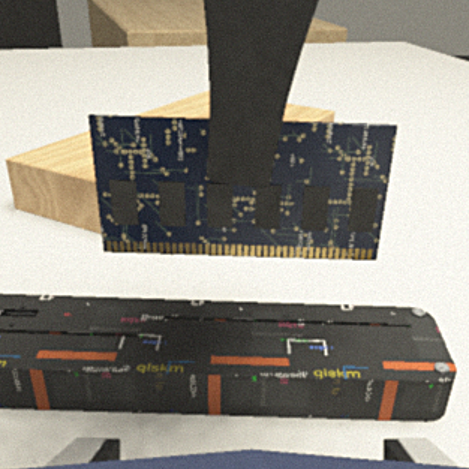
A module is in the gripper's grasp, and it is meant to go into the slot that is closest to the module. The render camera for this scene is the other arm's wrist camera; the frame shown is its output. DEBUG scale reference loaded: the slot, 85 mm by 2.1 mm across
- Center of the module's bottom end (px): x=240, y=256
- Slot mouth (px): x=287, y=321
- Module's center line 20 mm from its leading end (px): x=241, y=193
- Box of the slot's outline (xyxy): [167, 316, 407, 327]
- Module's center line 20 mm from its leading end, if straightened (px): x=241, y=194
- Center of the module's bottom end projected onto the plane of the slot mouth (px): x=238, y=327
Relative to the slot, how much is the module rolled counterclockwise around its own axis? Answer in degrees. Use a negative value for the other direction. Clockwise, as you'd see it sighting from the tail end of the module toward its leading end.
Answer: 0
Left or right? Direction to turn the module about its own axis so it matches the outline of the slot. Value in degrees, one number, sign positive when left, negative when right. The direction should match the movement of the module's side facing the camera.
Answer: 0
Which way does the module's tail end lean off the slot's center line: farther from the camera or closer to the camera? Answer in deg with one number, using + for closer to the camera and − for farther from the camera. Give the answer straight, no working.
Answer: -1
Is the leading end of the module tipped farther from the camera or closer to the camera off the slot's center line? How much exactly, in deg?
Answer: Closer, 1 deg
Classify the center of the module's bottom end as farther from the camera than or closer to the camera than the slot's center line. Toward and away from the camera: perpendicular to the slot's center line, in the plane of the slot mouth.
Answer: Closer
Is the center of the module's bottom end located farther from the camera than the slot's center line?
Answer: No
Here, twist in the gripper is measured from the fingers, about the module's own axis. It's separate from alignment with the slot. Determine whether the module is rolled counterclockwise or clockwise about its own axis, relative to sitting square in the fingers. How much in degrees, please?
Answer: 0 deg
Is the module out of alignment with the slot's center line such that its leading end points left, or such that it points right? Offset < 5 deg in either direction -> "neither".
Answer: neither
